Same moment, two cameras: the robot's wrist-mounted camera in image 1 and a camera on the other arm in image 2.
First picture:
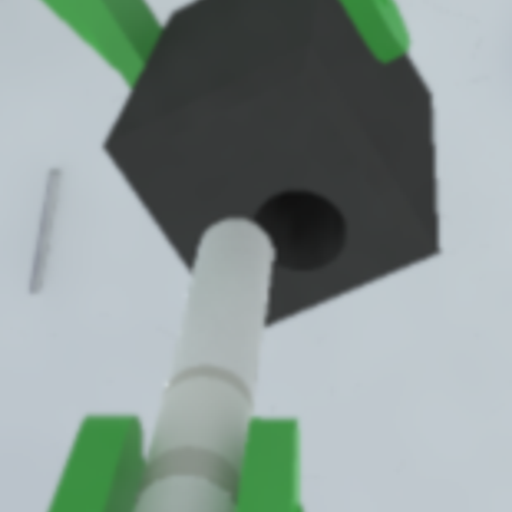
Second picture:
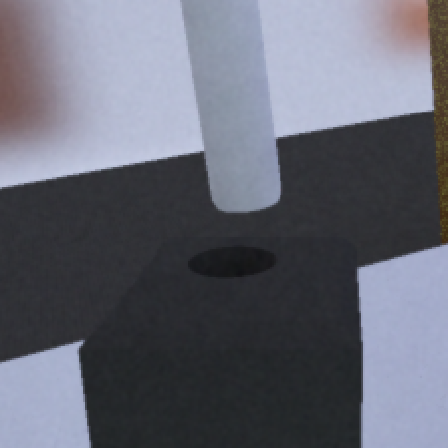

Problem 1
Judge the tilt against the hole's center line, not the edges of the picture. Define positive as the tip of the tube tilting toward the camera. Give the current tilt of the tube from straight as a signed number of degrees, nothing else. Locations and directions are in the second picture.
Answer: -2
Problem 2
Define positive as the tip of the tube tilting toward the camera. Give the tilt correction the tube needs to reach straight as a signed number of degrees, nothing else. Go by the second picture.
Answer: 2
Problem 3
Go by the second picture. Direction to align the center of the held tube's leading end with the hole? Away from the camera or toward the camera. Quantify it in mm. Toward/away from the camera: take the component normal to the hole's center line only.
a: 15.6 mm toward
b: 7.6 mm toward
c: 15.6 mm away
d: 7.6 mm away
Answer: d
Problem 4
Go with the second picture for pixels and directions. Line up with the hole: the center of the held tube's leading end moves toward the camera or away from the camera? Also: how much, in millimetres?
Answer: 7.6 mm away
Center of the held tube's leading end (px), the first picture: (236, 248)
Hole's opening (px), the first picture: (299, 231)
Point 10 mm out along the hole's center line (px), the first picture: (292, 278)
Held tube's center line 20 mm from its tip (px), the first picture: (218, 349)
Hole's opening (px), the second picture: (232, 260)
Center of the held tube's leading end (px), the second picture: (247, 201)
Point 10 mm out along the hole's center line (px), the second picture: (229, 192)
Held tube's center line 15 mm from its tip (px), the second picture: (231, 83)
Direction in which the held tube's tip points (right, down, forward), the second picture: [0.09, 0.94, 0.33]
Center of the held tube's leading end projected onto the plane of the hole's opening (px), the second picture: (251, 280)
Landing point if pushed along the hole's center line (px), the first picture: (248, 199)
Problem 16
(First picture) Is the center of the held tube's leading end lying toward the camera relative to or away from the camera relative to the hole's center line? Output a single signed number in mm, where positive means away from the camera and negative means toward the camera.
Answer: -3.1
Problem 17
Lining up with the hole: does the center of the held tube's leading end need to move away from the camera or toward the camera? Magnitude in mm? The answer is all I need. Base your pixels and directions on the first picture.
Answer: 3.1 mm away
